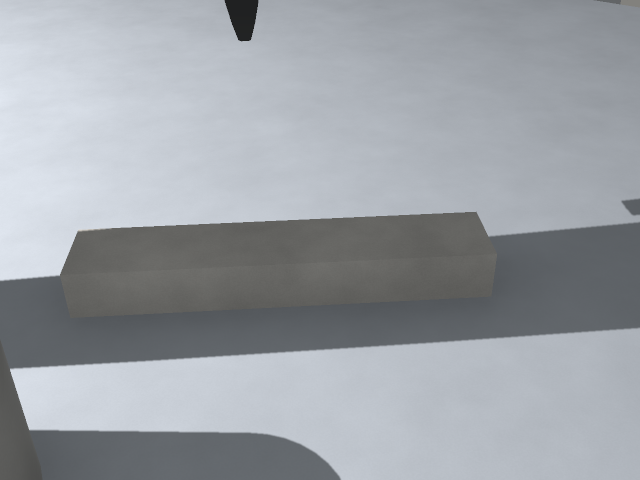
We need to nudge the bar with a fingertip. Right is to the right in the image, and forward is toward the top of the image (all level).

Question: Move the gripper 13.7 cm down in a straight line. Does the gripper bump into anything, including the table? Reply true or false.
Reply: true
